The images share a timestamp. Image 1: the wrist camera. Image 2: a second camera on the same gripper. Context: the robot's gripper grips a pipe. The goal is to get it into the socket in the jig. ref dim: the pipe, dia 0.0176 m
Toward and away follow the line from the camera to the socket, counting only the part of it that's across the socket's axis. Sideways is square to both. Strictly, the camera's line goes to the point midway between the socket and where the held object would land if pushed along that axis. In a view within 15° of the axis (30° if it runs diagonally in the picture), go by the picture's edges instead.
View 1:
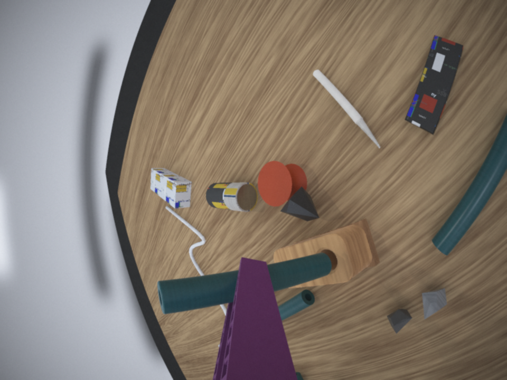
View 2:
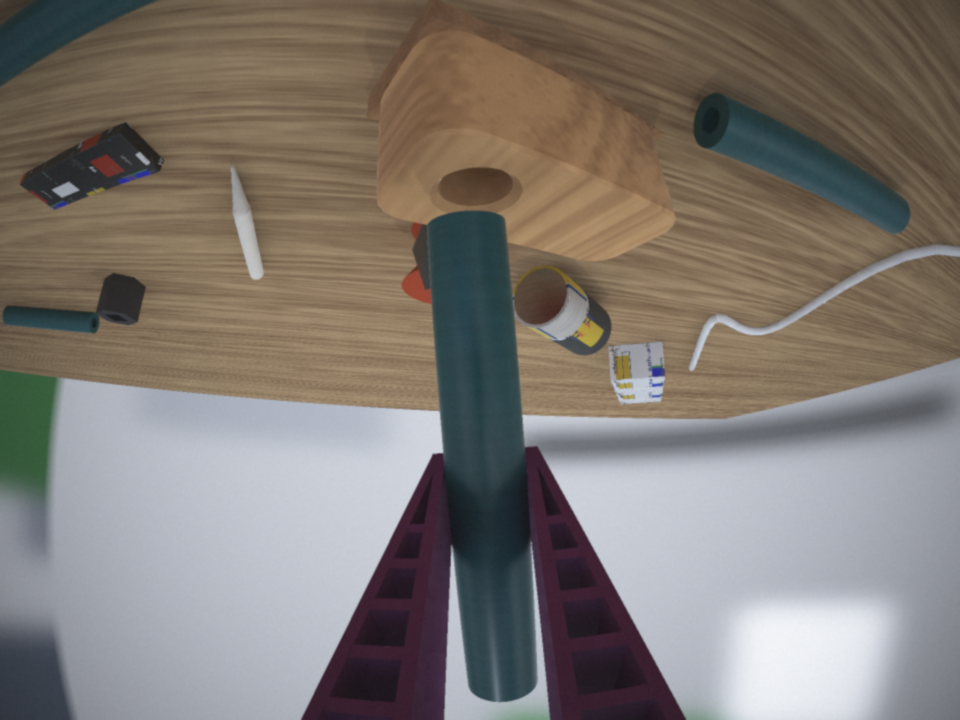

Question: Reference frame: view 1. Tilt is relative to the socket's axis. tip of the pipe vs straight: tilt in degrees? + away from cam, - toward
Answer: -3°
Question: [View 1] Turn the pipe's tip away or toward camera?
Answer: away
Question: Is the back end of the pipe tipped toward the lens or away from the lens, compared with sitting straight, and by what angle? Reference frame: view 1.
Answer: Away from the lens, 3°
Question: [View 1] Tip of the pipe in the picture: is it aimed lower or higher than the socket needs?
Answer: lower
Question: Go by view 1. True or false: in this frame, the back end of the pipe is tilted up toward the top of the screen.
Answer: True
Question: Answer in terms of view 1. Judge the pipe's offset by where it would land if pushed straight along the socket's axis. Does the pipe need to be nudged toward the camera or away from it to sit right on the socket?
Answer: Away from it
